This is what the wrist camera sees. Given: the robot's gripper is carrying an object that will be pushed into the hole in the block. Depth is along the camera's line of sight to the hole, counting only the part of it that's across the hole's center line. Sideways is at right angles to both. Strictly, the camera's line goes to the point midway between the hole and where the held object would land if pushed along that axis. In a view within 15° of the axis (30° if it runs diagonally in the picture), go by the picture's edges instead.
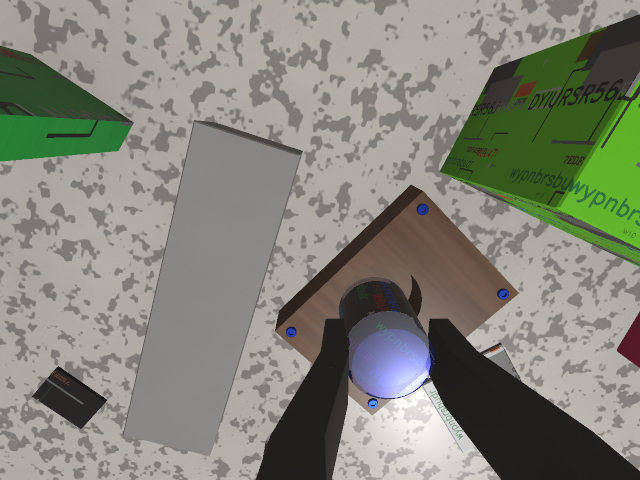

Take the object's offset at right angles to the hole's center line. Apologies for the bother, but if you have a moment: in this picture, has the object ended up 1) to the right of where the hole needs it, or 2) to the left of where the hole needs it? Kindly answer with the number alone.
2
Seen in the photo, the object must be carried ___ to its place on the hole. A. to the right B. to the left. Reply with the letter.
A
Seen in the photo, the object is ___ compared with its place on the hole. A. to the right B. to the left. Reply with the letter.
B
